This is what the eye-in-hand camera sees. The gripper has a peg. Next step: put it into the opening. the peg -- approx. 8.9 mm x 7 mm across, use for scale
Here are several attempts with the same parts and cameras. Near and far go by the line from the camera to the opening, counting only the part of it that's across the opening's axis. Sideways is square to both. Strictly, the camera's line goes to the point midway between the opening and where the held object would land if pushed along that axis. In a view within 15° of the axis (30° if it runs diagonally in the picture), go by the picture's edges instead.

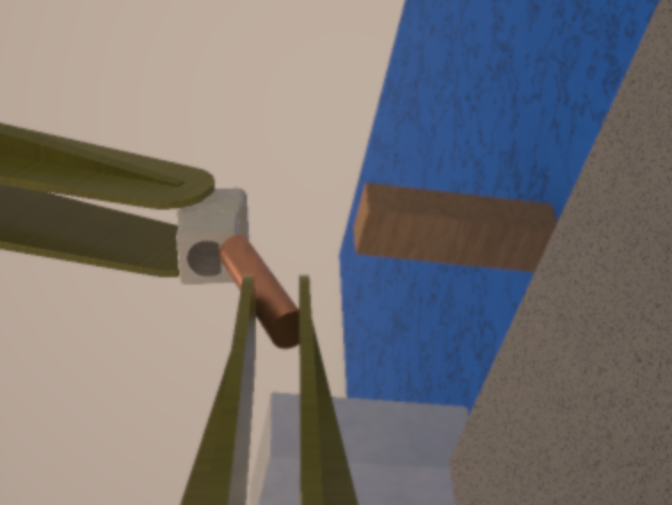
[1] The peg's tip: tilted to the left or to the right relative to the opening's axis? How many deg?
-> Left, 21°
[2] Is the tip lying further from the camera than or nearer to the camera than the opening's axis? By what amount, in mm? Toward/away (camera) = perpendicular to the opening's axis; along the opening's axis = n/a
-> Nearer, 4 mm
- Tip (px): (236, 251)

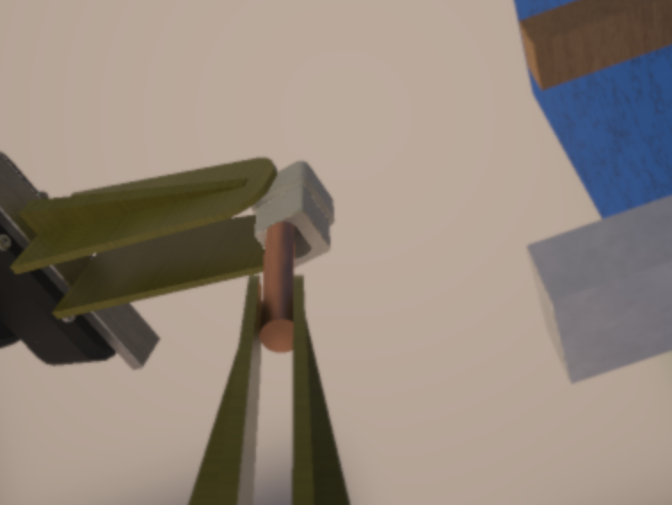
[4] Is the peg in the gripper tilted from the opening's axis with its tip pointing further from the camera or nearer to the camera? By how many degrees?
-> 0°
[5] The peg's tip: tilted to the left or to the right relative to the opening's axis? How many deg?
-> 0°
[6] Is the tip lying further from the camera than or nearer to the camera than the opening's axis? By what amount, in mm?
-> Nearer, 4 mm
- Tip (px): (283, 236)

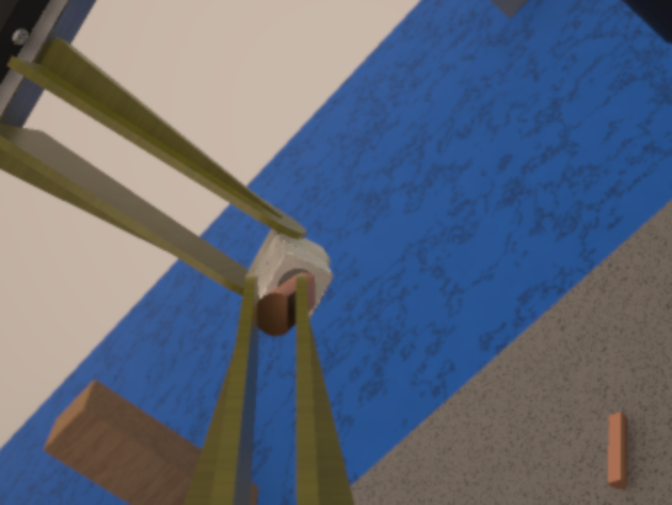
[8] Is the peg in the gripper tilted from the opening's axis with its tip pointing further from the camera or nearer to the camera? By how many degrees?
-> Further, 17°
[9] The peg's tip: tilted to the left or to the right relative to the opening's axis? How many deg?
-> Right, 12°
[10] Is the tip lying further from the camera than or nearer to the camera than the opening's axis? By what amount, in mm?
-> Nearer, 1 mm
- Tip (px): (305, 290)

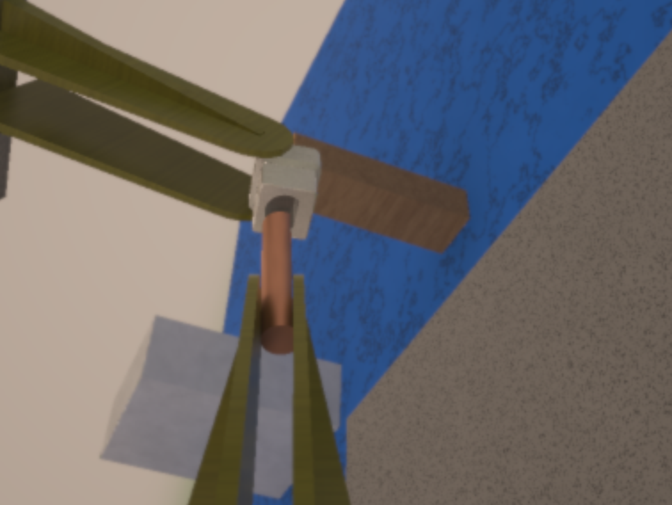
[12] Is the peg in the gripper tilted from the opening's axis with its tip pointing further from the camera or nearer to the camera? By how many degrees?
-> Nearer, 10°
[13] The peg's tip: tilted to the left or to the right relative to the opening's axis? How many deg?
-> Left, 1°
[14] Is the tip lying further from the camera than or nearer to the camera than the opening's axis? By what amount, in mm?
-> Nearer, 2 mm
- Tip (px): (280, 225)

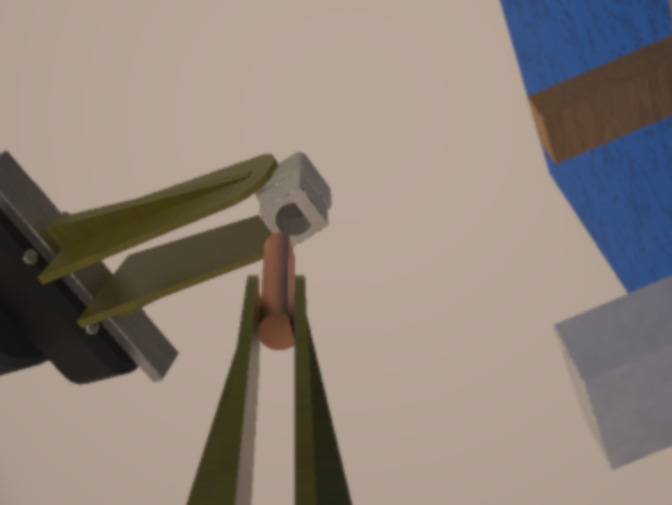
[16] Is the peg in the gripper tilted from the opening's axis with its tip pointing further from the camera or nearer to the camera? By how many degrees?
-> 0°
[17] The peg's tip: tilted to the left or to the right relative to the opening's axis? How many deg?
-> 0°
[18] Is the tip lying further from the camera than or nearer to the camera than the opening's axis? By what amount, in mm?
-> Nearer, 4 mm
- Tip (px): (282, 247)

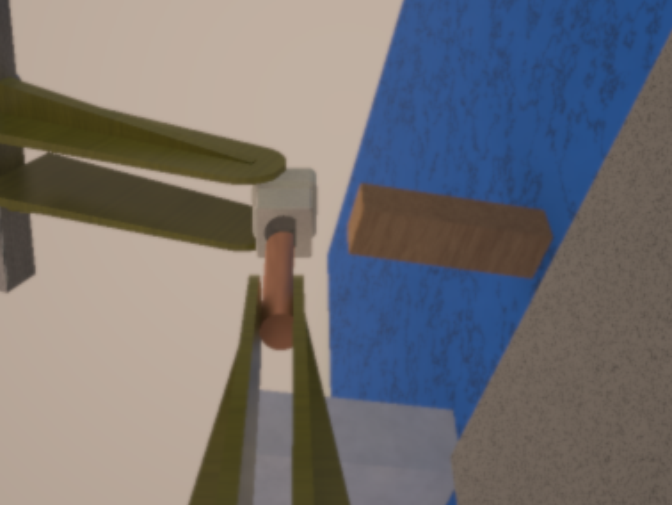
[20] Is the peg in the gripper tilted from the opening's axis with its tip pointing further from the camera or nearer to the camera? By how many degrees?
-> 0°
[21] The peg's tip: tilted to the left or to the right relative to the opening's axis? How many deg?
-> 0°
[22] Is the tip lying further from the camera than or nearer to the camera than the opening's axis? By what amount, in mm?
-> 0 mm
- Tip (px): (283, 247)

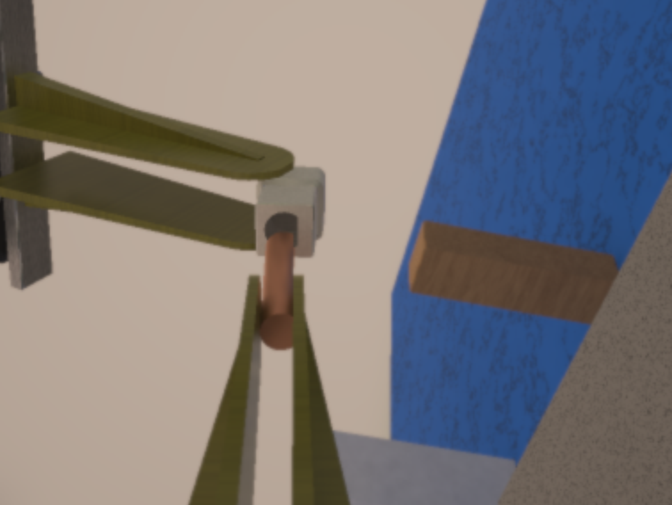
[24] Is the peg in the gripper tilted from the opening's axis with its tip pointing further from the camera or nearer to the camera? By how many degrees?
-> Nearer, 1°
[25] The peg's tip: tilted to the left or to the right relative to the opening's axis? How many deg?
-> Left, 5°
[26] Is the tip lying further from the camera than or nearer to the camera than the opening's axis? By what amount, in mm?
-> Further, 4 mm
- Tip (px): (283, 247)

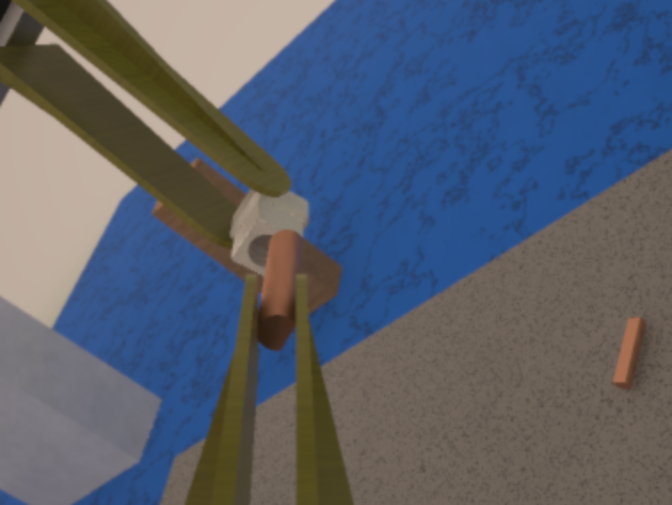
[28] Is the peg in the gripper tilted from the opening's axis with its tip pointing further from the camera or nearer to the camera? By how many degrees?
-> 0°
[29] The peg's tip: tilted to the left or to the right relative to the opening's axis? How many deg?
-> Right, 2°
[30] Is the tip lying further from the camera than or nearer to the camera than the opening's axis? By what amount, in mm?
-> Nearer, 10 mm
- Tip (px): (287, 245)
